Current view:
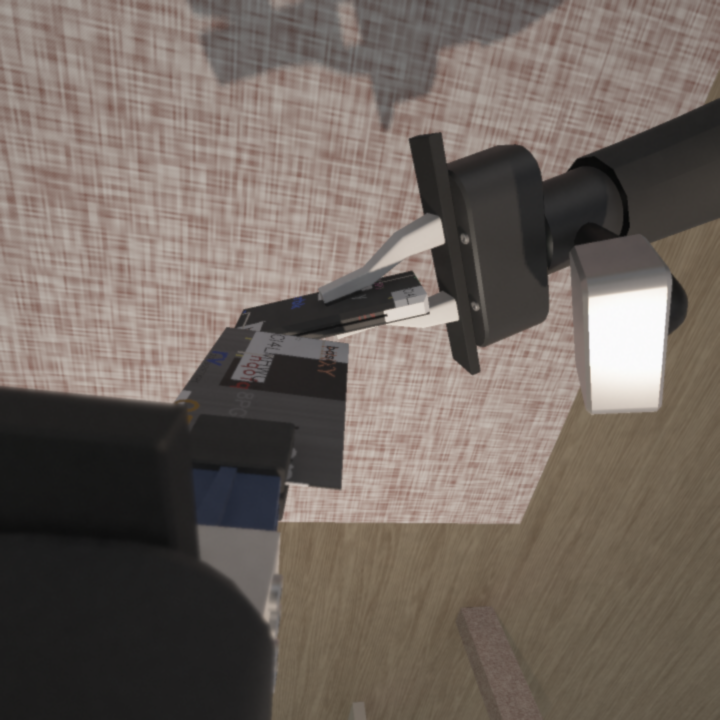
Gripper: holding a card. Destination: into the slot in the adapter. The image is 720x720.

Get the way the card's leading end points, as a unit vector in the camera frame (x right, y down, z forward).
[0.00, -0.48, 0.88]

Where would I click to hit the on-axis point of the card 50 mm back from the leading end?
(265, 399)

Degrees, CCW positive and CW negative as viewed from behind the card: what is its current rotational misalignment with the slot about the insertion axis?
-21°

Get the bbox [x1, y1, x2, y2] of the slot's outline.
[270, 314, 385, 342]

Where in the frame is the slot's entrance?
(327, 328)

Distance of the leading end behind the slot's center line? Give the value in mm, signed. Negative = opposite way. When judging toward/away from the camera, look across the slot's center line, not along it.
+4.8

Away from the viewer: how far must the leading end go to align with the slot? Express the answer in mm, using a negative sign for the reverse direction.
-4.8

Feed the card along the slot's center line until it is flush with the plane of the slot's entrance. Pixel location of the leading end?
(288, 334)

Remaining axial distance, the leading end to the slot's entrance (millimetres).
1.9 mm

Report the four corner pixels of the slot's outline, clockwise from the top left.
(270, 340), (384, 314), (385, 316), (271, 342)

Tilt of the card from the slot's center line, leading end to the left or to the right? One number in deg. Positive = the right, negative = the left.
+4

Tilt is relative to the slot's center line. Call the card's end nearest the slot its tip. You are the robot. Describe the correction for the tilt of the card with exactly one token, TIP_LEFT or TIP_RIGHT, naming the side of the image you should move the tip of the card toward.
TIP_LEFT

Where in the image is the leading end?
(288, 335)
